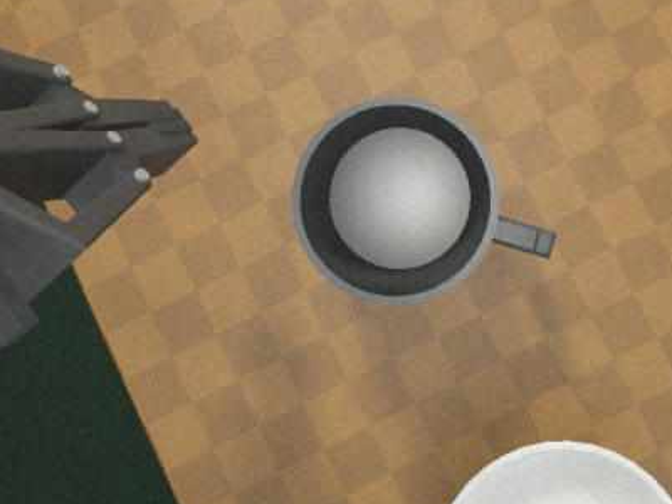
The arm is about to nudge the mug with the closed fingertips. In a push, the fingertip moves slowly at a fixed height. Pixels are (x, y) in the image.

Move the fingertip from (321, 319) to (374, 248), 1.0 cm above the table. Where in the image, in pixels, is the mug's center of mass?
(409, 201)

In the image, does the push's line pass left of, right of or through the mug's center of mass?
Through it

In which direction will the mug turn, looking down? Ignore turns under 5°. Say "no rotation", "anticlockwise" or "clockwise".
no rotation
